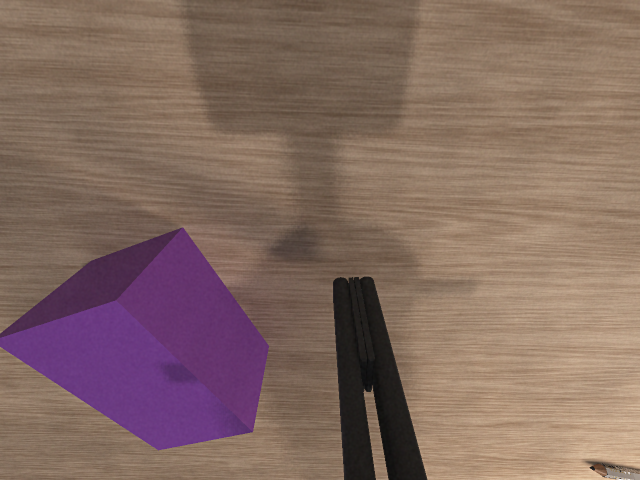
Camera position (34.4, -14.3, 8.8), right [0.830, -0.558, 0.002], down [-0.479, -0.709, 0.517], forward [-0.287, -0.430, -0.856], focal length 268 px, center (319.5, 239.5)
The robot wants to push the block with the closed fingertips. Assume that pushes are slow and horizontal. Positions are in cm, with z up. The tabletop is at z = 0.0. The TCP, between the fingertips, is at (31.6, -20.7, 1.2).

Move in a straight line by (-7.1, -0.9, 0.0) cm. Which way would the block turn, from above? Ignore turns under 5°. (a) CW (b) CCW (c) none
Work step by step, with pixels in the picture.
The push goes from (353, 291) to (231, 368).
In the picture, it goes mostly left.
The center of mass is at (170, 344). Projected to the push's height, it's at (178, 329).
The push's line passes below the center of mass.
Pushing left, below the center of mass, turns it clockwise.
Answer: a

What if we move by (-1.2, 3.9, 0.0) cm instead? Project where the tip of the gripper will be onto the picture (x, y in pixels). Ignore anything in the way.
(260, 232)

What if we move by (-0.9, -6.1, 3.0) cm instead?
(420, 452)
